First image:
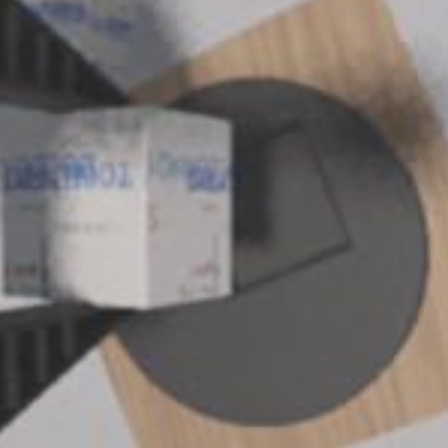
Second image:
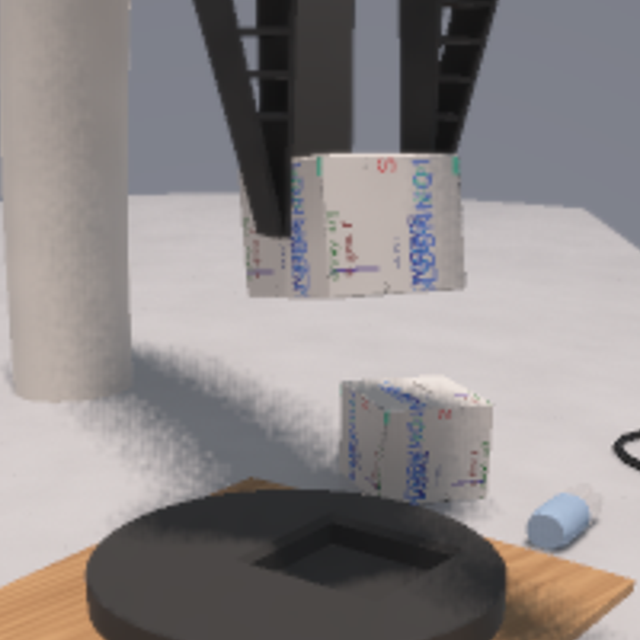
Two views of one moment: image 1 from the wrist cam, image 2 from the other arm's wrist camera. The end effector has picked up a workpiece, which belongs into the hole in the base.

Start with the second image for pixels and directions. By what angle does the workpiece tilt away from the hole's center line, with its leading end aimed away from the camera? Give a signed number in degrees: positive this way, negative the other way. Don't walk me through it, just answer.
-7.0

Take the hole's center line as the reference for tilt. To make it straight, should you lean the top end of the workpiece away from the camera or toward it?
toward

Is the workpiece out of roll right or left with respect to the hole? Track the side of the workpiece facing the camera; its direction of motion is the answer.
left

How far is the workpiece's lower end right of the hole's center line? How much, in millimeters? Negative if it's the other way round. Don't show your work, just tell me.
-0.9

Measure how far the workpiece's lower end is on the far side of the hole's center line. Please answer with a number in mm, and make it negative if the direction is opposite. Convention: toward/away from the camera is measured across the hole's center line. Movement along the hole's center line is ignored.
+1.7

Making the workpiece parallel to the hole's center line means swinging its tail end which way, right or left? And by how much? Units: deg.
right, 4.6 degrees
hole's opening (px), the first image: [262, 208]
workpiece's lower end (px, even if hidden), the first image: [159, 207]
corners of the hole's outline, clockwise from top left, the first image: [184, 174], [296, 122], [346, 244], [230, 292]
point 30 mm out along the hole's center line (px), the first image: [227, 208]
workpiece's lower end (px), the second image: [354, 292]
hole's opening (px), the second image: [351, 553]
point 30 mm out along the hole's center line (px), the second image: [354, 445]
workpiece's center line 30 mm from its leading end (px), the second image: [347, 173]
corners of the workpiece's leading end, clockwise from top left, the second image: [251, 297], [374, 286], [461, 289], [331, 299]
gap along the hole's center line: 69.7 mm
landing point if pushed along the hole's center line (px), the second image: [348, 551]
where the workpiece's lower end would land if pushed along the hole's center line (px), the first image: [256, 207]
